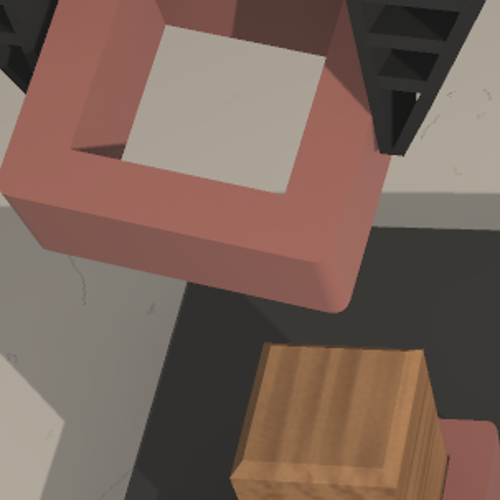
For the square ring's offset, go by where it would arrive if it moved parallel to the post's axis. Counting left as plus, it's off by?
0.9 mm
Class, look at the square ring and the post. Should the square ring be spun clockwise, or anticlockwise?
anticlockwise
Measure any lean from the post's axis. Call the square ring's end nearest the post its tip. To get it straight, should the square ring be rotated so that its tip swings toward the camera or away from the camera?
Toward the camera
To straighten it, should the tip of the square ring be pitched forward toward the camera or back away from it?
The tip should be pitched forward toward the camera.
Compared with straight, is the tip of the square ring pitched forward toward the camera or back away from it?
The tip is pitched back away from the camera.
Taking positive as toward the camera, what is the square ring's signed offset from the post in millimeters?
-5.9 mm
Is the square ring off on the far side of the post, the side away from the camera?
Yes
